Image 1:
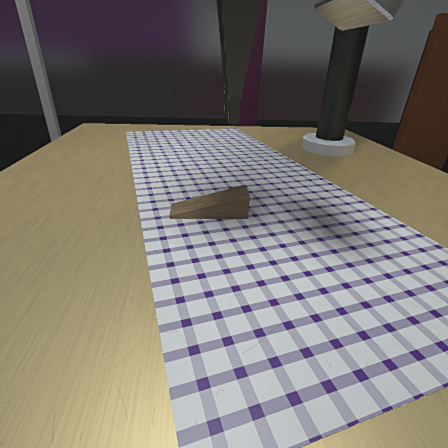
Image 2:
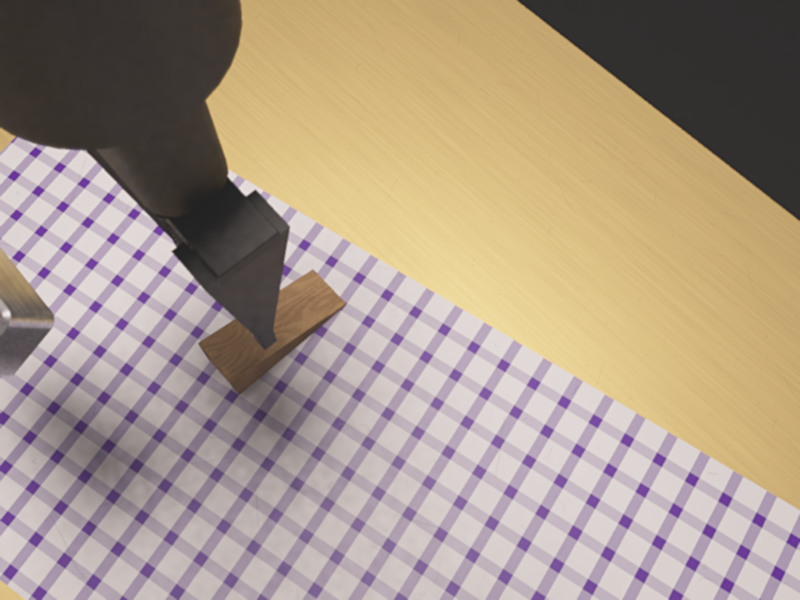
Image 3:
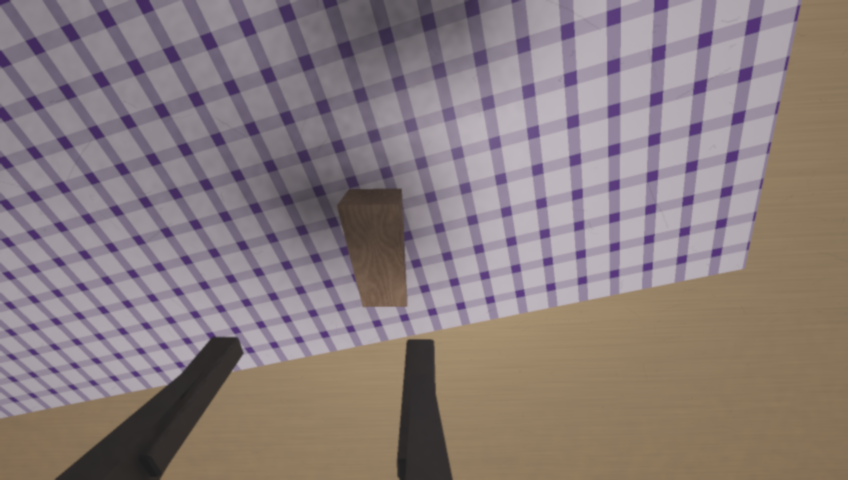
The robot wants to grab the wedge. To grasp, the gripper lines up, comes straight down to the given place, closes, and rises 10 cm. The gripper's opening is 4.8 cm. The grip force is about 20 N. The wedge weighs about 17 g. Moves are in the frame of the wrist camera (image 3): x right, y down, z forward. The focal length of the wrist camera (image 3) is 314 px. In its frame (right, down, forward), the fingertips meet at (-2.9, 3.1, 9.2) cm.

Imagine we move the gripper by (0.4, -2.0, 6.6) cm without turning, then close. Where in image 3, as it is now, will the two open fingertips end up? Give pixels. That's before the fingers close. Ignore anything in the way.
(325, 260) and (421, 261)

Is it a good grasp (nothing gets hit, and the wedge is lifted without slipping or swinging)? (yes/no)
no

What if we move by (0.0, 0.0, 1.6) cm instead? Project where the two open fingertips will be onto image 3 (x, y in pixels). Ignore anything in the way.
(270, 329) and (409, 330)

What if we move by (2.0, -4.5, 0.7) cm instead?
(318, 193) and (470, 195)
